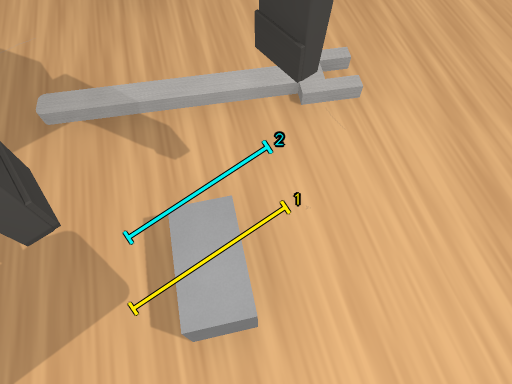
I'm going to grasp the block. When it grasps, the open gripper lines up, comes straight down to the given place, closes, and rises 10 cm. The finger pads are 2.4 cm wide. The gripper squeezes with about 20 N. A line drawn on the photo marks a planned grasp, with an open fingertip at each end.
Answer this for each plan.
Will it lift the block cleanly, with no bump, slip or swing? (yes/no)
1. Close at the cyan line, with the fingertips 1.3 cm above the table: no
